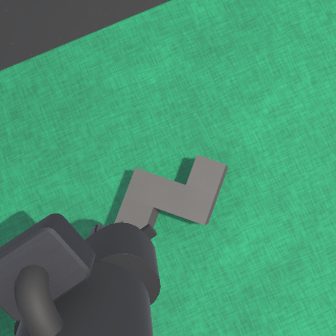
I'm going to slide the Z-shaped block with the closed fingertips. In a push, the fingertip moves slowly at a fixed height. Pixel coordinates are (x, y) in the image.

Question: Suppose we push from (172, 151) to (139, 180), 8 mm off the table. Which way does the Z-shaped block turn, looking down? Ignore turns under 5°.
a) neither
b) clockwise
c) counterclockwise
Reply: c
